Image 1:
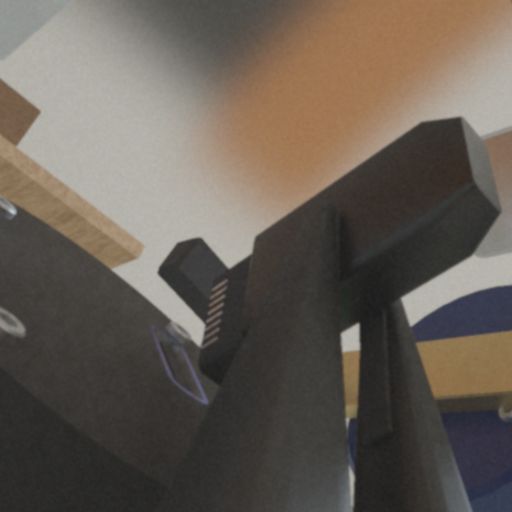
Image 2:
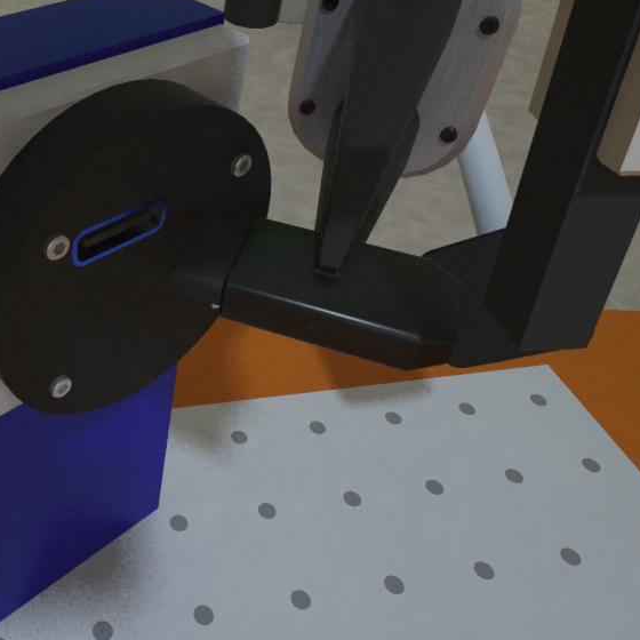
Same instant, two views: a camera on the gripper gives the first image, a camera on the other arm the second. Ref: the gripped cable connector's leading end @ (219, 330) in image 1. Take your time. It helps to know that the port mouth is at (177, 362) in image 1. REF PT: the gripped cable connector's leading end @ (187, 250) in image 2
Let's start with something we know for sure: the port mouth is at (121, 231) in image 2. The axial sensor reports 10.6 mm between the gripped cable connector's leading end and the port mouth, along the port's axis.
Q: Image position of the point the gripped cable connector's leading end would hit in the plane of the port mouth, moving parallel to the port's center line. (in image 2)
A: (153, 226)
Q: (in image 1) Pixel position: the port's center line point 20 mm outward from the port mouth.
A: (254, 277)
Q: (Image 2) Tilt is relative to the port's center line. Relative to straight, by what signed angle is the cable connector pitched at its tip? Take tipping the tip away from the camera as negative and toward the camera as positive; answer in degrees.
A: +20°
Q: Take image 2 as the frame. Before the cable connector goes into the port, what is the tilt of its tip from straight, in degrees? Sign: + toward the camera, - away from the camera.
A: +20°
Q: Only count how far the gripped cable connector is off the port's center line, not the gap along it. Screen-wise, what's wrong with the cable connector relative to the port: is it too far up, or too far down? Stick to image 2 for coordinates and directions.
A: It's too far up on the screen.
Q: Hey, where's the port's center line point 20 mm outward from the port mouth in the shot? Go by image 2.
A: (187, 282)
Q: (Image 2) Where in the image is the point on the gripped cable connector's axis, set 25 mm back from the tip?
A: (309, 283)
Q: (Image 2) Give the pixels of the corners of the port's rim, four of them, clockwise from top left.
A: (76, 237), (163, 199), (160, 225), (76, 264)
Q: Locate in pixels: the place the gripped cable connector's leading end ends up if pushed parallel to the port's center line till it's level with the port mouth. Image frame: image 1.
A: (175, 378)
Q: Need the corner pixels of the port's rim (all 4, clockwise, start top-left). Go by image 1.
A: (151, 326), (179, 345), (205, 403), (174, 382)
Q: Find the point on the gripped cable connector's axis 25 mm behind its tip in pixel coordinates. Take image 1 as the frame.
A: (336, 255)
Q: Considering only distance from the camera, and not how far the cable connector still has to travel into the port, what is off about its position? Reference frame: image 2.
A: It is too far from the camera
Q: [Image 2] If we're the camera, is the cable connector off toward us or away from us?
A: away from us
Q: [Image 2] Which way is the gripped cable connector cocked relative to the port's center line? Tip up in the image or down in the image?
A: down
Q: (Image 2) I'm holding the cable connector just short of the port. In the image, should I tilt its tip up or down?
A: Up
